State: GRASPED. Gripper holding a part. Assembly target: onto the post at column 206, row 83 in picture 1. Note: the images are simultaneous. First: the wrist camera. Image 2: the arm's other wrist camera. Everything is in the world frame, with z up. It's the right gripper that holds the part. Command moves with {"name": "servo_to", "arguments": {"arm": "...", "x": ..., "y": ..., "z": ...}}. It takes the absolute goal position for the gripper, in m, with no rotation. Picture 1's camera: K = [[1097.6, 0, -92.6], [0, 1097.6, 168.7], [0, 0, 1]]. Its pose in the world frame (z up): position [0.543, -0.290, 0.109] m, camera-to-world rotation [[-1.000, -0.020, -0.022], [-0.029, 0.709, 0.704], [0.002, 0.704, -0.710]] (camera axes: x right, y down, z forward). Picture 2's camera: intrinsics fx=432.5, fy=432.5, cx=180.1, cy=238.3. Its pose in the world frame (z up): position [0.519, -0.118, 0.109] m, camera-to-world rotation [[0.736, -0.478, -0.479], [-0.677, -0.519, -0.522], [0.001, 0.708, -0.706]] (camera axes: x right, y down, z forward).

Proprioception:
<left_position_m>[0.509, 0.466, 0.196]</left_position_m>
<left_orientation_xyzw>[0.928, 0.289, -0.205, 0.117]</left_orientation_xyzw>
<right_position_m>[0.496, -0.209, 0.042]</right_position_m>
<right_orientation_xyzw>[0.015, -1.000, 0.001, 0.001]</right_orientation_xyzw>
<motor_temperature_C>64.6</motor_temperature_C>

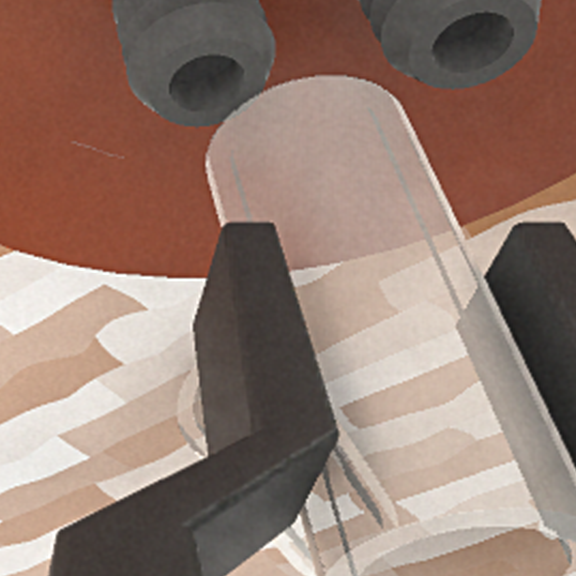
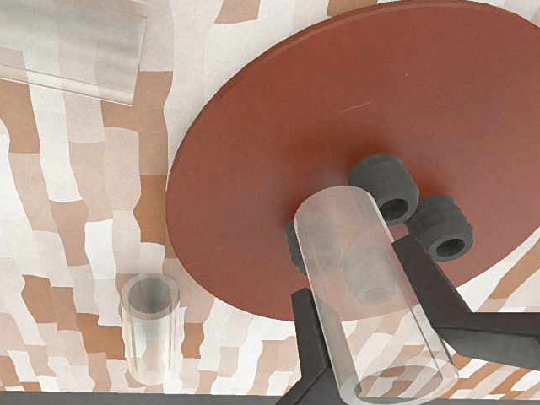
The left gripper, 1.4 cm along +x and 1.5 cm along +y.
{"name": "servo_to", "arguments": {"arm": "left", "x": 0.523, "y": 0.481, "z": 0.196}}
